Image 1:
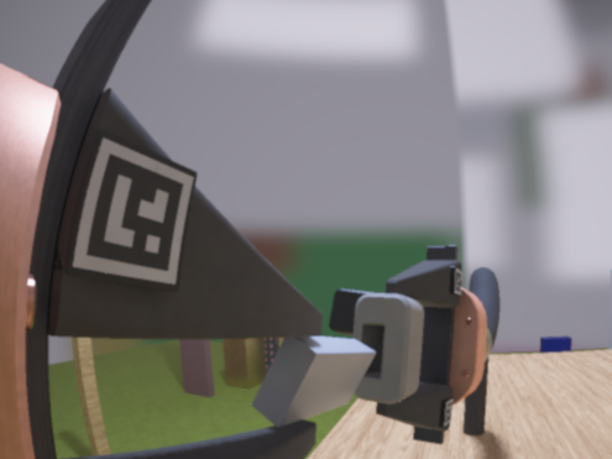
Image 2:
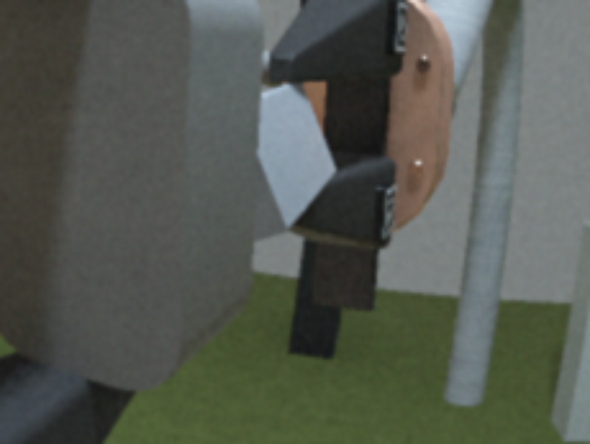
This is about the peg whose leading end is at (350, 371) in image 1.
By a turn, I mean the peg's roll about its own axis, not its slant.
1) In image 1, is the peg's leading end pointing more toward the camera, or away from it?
Away
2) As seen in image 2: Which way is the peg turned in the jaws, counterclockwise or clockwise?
Counterclockwise
